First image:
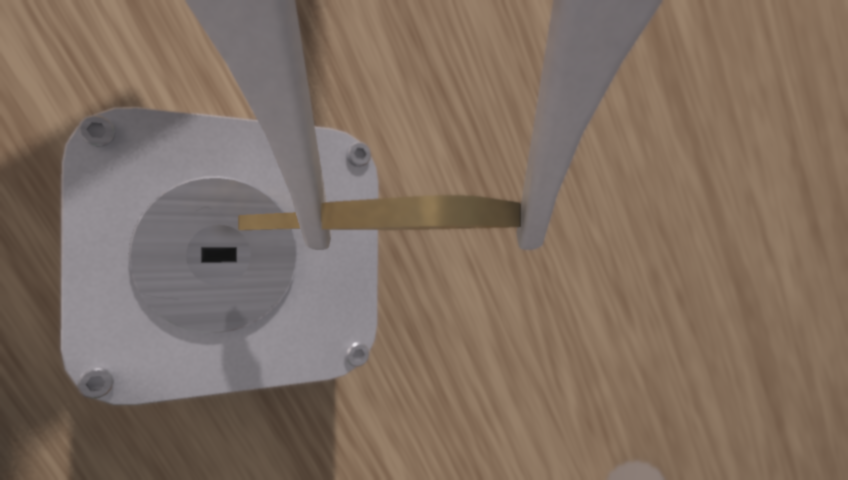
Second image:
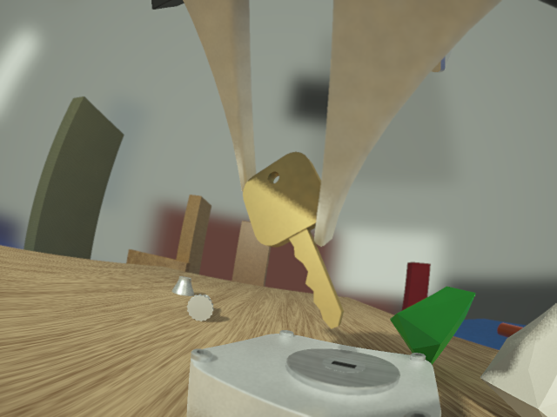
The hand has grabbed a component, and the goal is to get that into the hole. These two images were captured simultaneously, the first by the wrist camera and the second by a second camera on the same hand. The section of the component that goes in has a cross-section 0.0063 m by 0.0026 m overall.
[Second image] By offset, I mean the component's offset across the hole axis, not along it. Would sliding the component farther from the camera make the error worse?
No
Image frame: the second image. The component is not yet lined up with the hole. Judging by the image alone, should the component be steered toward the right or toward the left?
Toward the right
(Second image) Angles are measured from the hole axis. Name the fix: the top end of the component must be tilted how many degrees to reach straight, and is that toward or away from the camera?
7 degrees toward the camera
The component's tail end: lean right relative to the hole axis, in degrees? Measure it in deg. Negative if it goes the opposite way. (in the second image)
-30
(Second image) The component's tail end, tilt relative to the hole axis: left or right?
Left
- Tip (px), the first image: [242, 223]
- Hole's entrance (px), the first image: [219, 254]
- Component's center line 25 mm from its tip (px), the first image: [348, 219]
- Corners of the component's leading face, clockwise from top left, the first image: [238, 216], [246, 216], [246, 230], [238, 230]
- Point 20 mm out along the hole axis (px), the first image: [234, 259]
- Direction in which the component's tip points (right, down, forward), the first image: [-0.86, 0.01, 0.51]
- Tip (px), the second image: [335, 326]
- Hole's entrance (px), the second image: [344, 364]
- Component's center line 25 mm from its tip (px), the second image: [301, 240]
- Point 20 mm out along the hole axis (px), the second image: [355, 296]
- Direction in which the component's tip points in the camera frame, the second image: [0.33, 0.84, -0.42]
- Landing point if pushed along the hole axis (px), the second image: [328, 369]
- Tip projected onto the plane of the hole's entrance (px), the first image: [232, 224]
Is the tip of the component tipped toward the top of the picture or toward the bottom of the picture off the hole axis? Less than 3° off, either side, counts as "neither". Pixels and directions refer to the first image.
neither
